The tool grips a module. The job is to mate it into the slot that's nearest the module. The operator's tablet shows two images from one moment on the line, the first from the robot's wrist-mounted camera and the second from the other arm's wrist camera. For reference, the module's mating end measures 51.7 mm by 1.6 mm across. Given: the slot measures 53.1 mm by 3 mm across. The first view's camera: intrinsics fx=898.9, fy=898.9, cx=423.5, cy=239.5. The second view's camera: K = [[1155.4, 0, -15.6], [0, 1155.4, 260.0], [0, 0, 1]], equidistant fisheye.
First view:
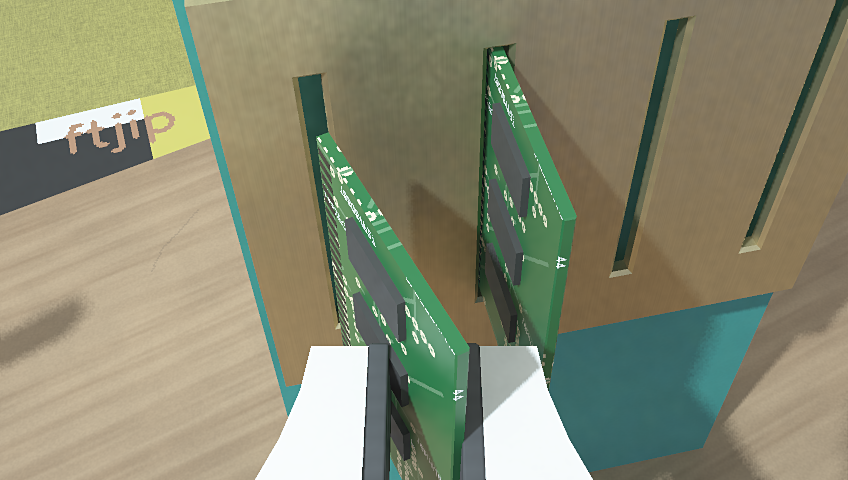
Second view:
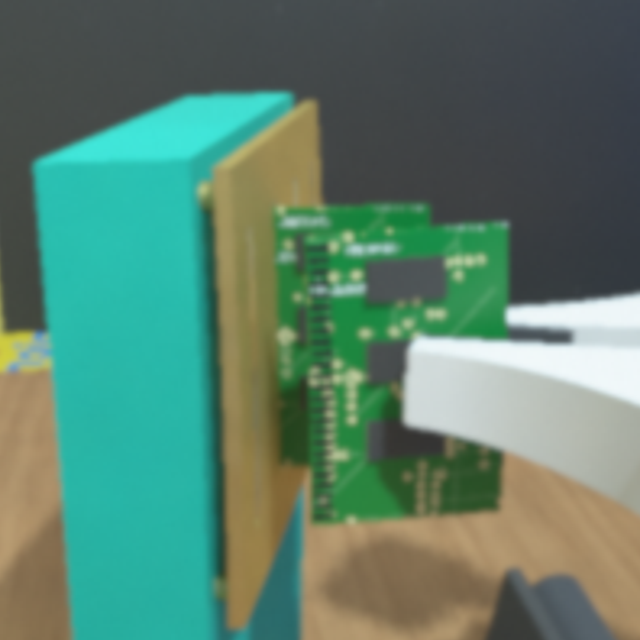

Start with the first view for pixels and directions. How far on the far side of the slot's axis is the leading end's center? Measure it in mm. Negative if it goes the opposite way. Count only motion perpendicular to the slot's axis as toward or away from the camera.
0.2
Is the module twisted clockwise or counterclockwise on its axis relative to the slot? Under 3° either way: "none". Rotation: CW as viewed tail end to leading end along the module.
none
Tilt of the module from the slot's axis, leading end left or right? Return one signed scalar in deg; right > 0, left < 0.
-15
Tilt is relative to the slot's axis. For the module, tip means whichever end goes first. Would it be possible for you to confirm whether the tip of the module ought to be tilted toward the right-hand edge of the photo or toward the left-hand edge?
It ought to be tilted toward the right-hand edge.
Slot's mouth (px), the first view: (331, 220)
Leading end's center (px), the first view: (338, 271)
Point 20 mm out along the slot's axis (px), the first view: (353, 330)
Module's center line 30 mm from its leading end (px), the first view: (437, 443)
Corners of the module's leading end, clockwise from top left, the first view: (316, 139), (328, 135), (355, 368), (345, 372)
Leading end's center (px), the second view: (309, 386)
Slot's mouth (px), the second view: (255, 382)
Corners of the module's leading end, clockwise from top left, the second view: (303, 239), (304, 241), (311, 522), (310, 519)
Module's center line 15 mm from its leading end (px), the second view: (395, 380)
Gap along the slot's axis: 9.5 mm
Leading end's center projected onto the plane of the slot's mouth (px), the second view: (255, 384)
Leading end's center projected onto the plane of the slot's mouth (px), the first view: (328, 222)
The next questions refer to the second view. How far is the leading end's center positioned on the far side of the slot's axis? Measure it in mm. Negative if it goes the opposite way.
-0.3
